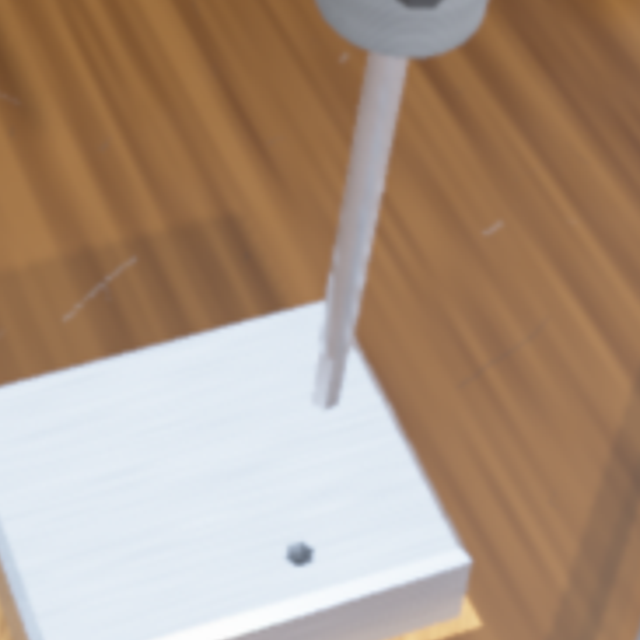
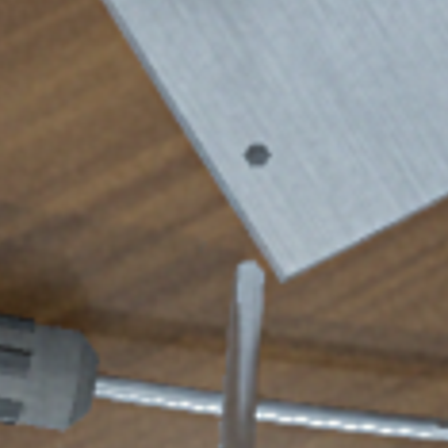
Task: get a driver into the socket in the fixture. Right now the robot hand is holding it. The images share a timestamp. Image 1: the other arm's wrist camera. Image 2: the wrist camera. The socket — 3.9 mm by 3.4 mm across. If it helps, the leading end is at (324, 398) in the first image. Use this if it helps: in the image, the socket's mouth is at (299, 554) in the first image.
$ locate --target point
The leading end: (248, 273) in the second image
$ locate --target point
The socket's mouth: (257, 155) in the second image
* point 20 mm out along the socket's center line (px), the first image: (310, 456)
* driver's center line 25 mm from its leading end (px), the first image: (350, 260)
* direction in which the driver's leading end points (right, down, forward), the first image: [-0.09, 0.63, 0.77]
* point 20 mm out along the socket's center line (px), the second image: (263, 216)
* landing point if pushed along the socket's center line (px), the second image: (239, 162)
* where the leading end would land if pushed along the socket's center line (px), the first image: (305, 571)
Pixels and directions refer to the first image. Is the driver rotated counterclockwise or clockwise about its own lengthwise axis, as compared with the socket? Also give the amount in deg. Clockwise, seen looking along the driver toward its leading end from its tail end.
Hard to tell from this view: somewhere between 16° clockwise and 17° counterclockwise. A closer look or another angle would help.
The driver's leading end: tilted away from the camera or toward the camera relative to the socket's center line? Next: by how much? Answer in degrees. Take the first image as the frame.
4° away
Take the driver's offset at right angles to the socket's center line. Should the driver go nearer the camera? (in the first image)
No
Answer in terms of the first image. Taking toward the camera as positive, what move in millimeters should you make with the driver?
-2.4 mm
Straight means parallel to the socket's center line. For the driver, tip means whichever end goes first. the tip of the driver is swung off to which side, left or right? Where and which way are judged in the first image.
left
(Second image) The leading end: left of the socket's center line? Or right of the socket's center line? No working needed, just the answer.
left
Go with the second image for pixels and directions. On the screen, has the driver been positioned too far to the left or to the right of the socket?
It has been positioned too far to the left.
